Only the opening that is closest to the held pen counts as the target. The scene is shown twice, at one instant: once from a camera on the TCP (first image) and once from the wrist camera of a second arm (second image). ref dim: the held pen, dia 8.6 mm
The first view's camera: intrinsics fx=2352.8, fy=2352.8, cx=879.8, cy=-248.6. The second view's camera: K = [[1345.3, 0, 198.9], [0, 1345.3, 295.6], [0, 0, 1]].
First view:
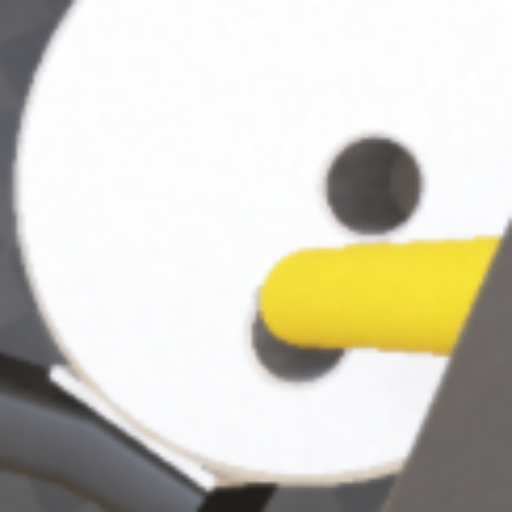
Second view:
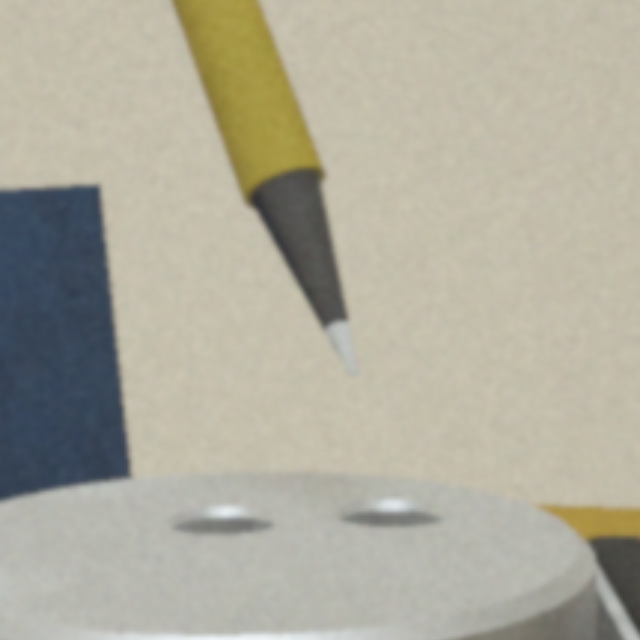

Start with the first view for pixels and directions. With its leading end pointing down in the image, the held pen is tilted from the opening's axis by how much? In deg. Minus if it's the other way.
3

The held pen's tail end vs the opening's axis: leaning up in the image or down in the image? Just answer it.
up

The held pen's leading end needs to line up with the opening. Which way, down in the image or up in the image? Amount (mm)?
5 mm down

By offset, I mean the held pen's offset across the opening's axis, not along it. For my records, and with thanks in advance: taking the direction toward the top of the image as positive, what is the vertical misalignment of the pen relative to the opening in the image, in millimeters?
+5 mm

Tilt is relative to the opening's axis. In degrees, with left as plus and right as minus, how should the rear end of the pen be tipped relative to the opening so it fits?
+28°

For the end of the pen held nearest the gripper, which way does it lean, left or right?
right
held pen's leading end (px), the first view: (253, 295)
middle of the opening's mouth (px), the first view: (298, 333)
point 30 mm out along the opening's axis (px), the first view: (216, 362)
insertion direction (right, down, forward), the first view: [0.00, 0.16, 0.99]
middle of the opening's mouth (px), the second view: (391, 513)
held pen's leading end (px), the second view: (354, 375)
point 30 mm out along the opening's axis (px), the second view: (384, 205)
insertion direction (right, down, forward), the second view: [0.03, 1.00, 0.06]
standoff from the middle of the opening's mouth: 14 mm
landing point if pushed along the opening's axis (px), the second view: (358, 521)
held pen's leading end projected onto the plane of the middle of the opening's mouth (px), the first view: (289, 286)

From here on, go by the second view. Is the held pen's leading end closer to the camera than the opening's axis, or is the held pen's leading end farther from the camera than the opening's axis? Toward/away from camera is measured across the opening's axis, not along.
closer
